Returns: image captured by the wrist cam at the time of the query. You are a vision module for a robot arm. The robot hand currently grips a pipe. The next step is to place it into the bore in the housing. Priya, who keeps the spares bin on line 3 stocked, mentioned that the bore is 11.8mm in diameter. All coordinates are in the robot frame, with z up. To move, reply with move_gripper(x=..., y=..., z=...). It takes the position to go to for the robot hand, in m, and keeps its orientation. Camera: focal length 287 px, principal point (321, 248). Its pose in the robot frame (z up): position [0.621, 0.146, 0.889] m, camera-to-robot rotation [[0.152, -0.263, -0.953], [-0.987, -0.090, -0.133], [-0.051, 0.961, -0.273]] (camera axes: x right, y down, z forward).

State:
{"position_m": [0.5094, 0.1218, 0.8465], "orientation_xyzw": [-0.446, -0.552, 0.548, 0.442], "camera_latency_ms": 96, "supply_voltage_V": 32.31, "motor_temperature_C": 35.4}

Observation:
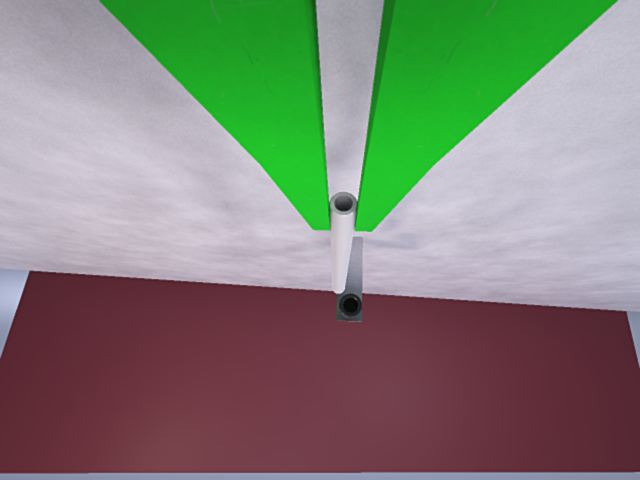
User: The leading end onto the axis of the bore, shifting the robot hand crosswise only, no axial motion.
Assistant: move_gripper(x=0.5115, y=0.1121, z=0.8593)
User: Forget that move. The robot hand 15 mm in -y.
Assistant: move_gripper(x=0.5094, y=0.1068, z=0.8465)
